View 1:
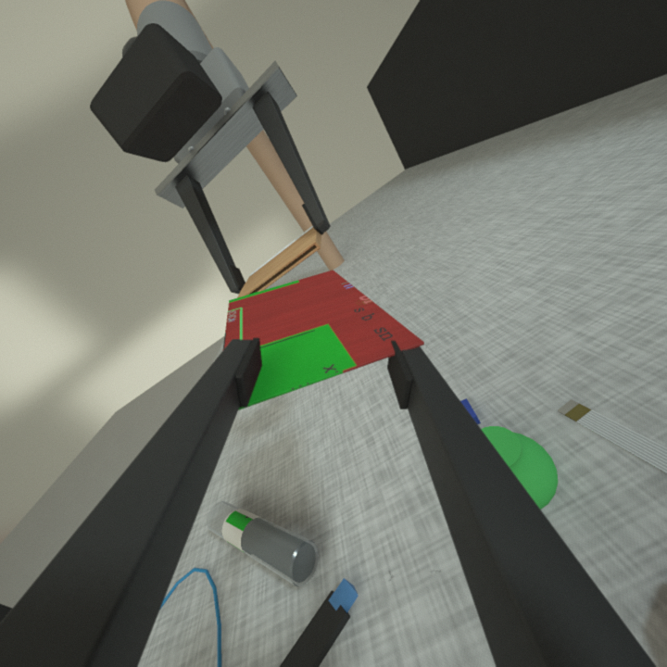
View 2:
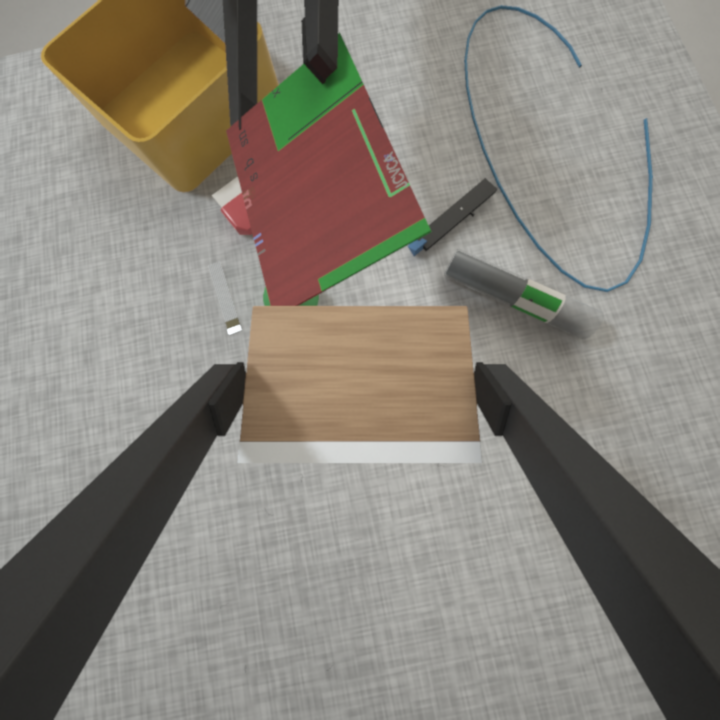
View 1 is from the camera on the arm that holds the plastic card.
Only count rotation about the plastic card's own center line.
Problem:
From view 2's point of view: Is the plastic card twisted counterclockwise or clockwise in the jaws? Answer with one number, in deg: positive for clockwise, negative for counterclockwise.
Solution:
14
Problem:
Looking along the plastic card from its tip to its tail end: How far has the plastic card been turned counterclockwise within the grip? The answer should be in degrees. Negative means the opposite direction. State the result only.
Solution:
-14
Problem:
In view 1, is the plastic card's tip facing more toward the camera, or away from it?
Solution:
Away
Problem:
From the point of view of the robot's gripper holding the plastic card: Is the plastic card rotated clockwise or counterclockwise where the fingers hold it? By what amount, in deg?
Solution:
14 deg counterclockwise
